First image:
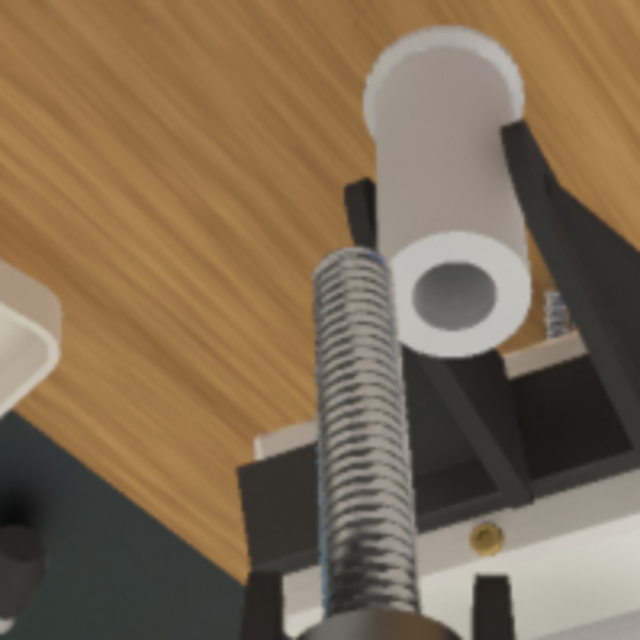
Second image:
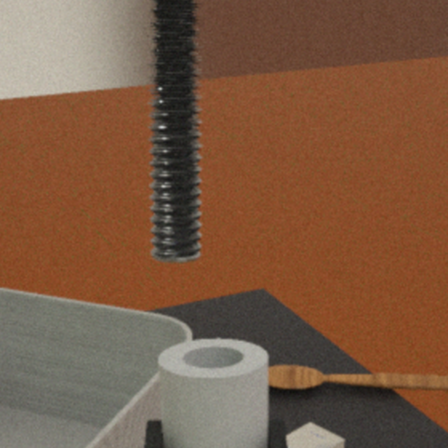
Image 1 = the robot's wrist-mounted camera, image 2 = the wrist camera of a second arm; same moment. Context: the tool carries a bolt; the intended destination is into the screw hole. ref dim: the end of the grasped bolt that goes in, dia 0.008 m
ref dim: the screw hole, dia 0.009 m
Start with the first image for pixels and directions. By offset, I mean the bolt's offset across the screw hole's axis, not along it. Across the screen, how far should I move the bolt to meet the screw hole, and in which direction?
10.0 mm to the right

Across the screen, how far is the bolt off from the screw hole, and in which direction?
10.0 mm to the left

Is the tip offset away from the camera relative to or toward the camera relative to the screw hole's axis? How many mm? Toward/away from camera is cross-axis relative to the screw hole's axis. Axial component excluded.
11.4 mm toward

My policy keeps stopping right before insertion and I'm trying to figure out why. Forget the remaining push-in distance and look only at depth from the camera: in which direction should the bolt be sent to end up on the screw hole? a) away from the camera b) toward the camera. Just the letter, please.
a

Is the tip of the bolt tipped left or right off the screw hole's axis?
left
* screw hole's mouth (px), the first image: (454, 296)
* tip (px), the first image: (353, 278)
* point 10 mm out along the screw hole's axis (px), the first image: (457, 358)
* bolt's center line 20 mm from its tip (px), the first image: (361, 416)
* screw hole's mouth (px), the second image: (213, 357)
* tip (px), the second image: (176, 257)
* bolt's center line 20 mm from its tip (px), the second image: (175, 121)
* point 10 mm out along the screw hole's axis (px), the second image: (211, 290)
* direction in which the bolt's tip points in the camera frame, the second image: [-0.01, 0.90, 0.44]
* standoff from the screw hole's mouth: 11.4 mm
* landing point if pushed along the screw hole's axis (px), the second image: (179, 327)
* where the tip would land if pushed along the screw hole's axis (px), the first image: (354, 207)

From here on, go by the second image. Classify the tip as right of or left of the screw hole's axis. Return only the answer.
left

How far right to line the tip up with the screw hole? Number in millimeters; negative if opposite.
5.0
